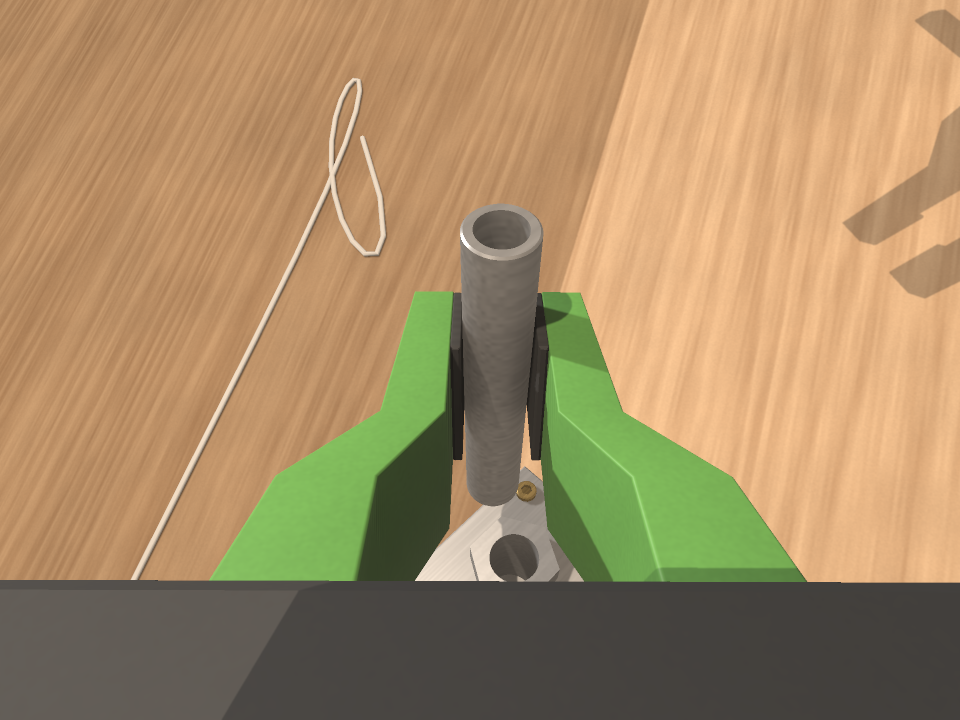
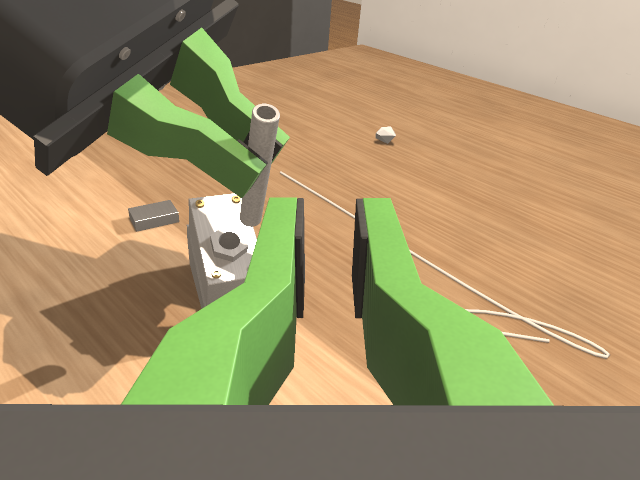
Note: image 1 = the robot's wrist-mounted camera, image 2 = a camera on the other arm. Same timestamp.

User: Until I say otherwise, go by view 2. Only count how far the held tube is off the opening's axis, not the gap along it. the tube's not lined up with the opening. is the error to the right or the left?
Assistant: to the right
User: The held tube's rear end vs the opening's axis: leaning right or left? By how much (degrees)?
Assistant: 0.0°
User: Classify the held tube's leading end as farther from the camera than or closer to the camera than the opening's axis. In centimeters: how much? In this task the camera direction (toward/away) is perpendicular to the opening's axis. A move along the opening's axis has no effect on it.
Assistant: Farther, 0.11 cm
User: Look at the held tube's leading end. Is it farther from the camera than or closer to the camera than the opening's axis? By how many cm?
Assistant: Farther, 0.11 cm
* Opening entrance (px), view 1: (514, 557)
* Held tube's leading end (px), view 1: (492, 482)
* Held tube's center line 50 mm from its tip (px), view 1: (498, 331)
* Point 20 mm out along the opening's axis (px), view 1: (518, 520)
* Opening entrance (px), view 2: (229, 240)
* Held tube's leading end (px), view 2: (250, 217)
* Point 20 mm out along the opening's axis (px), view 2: (231, 218)
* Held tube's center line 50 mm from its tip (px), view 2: (260, 149)
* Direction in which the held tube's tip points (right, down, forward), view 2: [-0.20, 0.56, 0.81]
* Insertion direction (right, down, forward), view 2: [-0.20, 0.56, 0.81]
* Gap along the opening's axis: 2.15 cm
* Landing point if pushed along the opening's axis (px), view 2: (247, 241)
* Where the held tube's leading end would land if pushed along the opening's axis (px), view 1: (491, 524)
